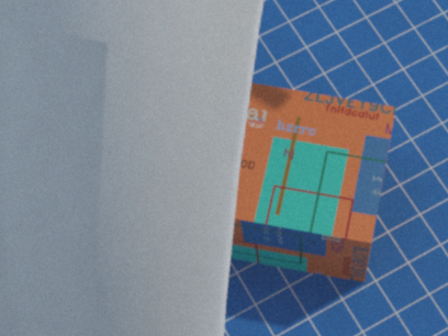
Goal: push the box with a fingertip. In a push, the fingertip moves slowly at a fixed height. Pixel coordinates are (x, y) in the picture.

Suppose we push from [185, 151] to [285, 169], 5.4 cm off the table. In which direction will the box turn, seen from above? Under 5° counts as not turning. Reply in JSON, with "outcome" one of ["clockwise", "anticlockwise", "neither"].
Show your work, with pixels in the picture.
In the picture, it goes mostly right.
The center of mass is at [302, 183]. Projected to the push's height, it's at [302, 171].
The push's line passes through the center of mass.
Pushing right, through the center of mass, slides it with almost no turn.
Answer: {"outcome": "neither"}
